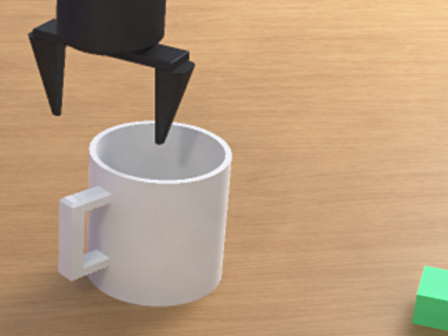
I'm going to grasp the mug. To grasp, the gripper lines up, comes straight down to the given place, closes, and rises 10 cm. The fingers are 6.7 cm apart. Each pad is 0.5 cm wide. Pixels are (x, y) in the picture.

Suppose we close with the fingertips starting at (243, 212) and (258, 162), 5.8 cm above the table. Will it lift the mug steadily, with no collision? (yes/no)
no
